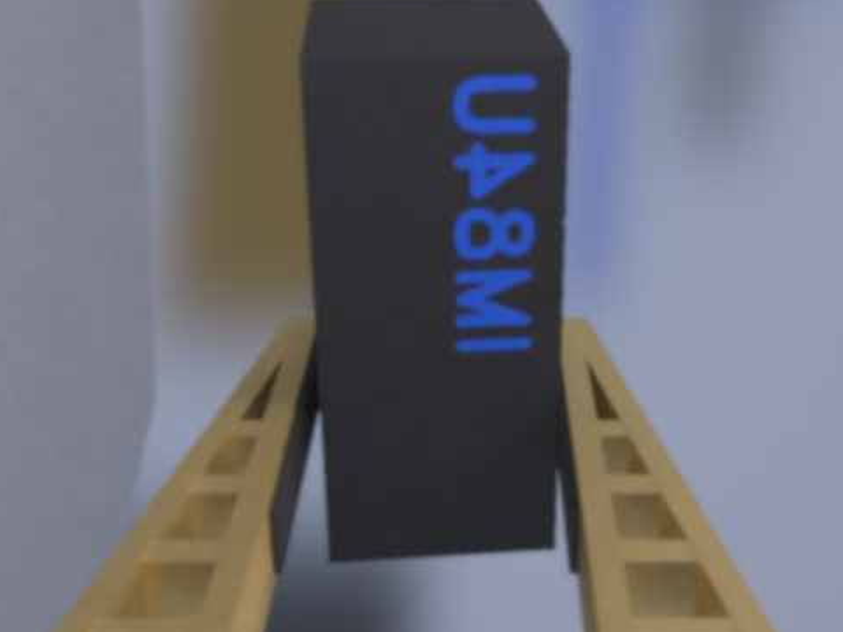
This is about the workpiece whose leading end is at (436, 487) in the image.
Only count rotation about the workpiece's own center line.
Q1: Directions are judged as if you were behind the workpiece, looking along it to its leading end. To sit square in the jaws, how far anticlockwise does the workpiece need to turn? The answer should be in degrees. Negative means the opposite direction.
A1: -5.1

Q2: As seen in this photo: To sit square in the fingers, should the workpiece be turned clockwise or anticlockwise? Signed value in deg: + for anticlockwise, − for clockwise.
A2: -5.1

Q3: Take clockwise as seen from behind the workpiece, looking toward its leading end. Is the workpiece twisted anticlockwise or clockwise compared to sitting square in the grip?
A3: Anticlockwise
